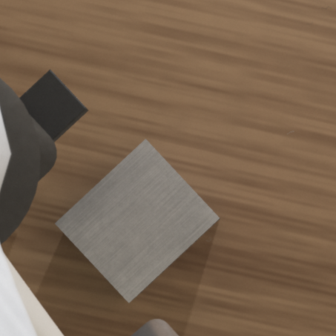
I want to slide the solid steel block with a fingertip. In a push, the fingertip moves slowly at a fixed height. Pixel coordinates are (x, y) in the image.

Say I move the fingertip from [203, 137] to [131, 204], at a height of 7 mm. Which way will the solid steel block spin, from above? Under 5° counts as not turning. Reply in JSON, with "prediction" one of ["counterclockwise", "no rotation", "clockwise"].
{"prediction": "counterclockwise"}
